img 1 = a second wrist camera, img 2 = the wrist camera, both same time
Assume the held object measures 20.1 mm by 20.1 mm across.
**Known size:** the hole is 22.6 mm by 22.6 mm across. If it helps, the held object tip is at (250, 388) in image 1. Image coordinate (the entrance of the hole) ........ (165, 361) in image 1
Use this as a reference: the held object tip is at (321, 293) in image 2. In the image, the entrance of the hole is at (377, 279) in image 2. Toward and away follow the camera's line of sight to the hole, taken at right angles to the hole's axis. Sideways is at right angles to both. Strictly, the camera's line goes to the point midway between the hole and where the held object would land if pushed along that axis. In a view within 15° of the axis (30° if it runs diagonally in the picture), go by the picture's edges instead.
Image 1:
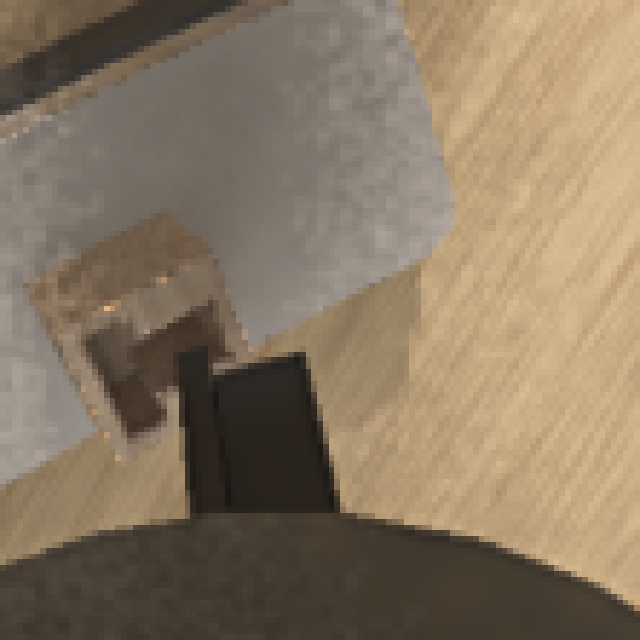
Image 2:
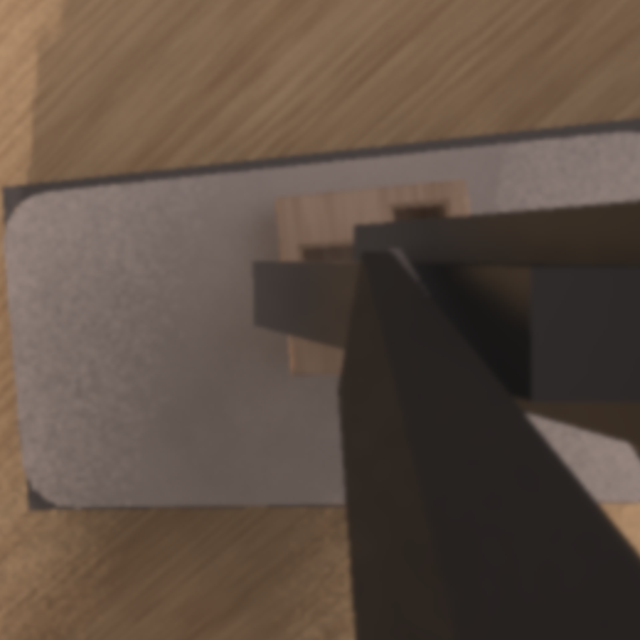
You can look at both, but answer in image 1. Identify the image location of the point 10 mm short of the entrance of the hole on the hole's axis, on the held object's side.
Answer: (185, 386)
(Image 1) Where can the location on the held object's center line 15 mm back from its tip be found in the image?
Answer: (259, 443)
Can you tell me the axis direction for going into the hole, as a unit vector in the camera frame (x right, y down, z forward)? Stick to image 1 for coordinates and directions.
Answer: [-0.41, -0.53, 0.74]
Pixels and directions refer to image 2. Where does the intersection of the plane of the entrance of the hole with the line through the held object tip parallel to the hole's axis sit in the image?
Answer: (326, 287)
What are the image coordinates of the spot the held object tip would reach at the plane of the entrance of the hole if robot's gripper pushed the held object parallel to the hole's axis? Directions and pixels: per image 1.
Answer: (204, 336)
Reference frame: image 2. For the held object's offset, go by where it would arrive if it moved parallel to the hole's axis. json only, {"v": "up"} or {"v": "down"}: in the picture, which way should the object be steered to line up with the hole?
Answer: {"v": "up"}
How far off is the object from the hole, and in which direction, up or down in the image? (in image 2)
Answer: 1.3 mm down
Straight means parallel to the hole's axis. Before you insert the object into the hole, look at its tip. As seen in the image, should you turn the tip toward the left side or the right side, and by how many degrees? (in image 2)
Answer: The right side, 18 degrees
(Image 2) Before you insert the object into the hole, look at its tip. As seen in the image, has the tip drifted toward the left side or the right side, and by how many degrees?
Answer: The left side, 18 degrees
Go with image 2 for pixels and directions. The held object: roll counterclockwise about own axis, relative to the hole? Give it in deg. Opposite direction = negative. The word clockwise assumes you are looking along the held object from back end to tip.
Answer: -5
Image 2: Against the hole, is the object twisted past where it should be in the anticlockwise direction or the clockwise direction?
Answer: clockwise
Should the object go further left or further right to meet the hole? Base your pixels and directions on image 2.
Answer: right
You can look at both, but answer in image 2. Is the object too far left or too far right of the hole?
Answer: left
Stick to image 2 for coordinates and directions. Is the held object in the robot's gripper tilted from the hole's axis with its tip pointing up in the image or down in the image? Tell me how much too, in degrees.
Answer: 1° down
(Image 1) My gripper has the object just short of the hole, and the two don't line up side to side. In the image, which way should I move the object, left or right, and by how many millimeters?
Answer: Left, 8.0 mm
